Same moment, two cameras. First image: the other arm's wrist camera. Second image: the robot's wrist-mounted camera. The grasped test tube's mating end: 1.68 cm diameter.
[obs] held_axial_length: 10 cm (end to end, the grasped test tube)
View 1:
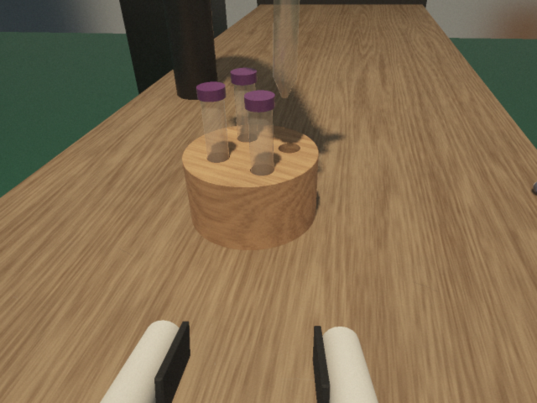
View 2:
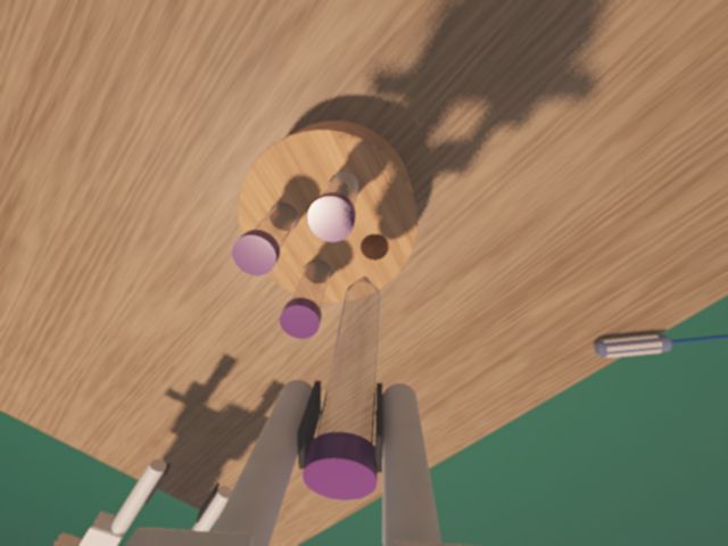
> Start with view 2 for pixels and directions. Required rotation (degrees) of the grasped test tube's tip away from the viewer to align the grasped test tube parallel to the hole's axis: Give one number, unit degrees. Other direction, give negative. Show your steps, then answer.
If it were straight, the grasped test tube would be seen about 29° from end-on
It's seen about 33° from end-on
Its back end leans 33 - 29 = 4° away from the viewer, so its tip points toward the viewer
Final answer: 4
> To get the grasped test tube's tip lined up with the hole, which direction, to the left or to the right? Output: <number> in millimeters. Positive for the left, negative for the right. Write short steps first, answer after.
Tip at (364, 279), hole at (374, 247)
Gap along the axis ≈ 42.3 mm
Pushed straight in, it lands at (368, 246)
Its miss has a component of 6.7 px to the left
Scale that way ≈ 1.65 px/mm
Offset = 6.7 / 1.65 = 4.1 mm
Final answer: -4.1
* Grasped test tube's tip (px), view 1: (284, 97)
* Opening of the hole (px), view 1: (289, 148)
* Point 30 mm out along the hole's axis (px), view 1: (289, 112)
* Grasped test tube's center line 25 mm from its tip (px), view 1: (285, 63)
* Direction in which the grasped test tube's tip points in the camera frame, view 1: [0.01, 0.79, 0.62]
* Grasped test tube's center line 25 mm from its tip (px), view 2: (361, 309)
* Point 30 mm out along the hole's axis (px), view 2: (373, 269)
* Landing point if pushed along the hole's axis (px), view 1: (284, 149)
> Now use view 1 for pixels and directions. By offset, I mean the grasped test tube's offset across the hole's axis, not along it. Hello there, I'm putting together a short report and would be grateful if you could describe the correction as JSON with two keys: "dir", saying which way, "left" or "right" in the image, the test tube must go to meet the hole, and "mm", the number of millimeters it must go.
{"dir": "right", "mm": 3.6}
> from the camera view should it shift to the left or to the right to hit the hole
to the right
